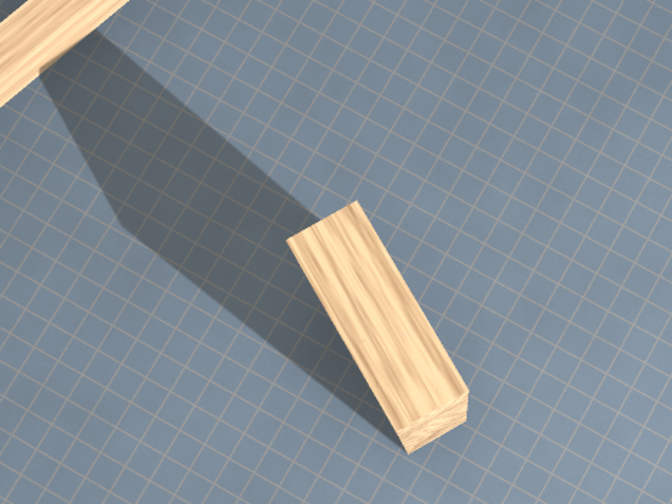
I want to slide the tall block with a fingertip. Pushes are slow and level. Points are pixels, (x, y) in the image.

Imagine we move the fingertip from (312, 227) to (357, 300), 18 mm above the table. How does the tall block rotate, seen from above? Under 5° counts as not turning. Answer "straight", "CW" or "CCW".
straight
